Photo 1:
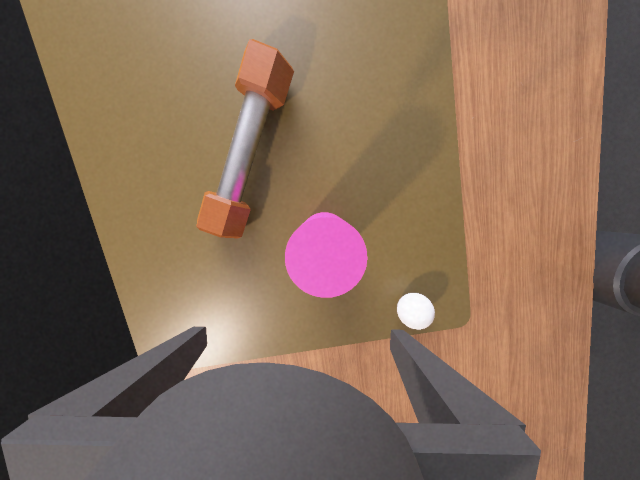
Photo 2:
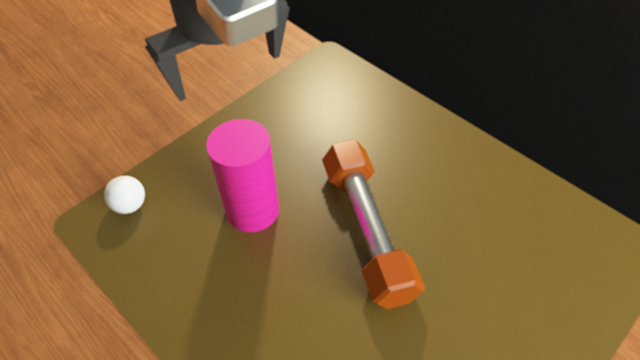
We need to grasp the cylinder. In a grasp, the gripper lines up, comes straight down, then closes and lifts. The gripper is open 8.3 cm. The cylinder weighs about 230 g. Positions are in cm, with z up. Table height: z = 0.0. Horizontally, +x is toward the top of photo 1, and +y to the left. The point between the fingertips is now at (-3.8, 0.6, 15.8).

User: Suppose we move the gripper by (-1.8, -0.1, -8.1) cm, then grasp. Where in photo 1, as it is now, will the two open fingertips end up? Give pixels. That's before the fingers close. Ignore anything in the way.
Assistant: (260, 298) and (360, 299)

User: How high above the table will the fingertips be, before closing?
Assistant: 7.7 cm

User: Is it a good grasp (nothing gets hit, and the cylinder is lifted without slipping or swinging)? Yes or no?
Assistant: No
